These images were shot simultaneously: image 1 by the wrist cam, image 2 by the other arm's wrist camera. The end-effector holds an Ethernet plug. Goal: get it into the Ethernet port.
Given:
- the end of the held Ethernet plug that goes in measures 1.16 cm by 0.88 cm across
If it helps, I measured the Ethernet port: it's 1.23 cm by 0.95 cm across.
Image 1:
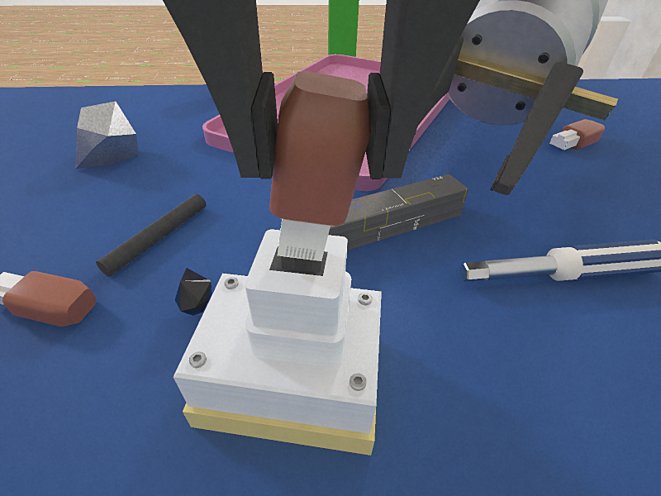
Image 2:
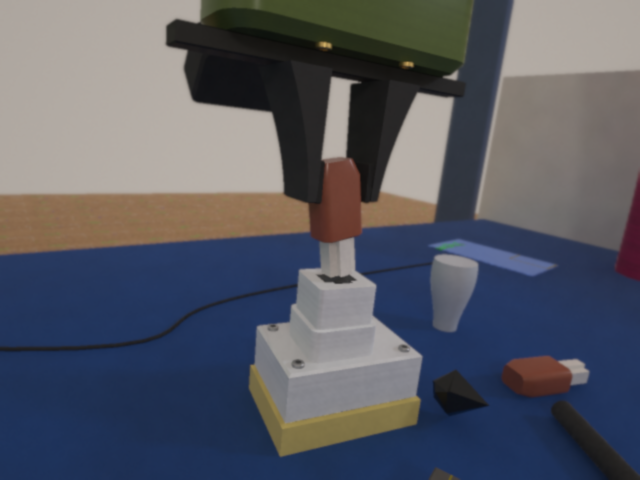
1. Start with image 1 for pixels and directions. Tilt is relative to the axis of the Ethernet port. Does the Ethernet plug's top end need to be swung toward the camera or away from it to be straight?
The top end needs to be swung away from the camera.

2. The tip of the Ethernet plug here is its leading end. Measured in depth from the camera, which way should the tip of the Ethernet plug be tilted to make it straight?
Toward the camera

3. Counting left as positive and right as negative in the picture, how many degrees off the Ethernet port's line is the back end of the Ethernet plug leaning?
-10°

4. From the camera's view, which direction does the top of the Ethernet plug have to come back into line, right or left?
Left

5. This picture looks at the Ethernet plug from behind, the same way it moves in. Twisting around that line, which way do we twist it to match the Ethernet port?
Clockwise.

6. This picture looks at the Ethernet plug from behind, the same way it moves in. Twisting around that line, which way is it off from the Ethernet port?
Counterclockwise.

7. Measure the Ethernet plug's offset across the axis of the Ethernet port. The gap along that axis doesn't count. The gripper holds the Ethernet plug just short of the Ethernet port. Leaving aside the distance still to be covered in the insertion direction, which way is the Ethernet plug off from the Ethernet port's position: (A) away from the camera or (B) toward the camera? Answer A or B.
A
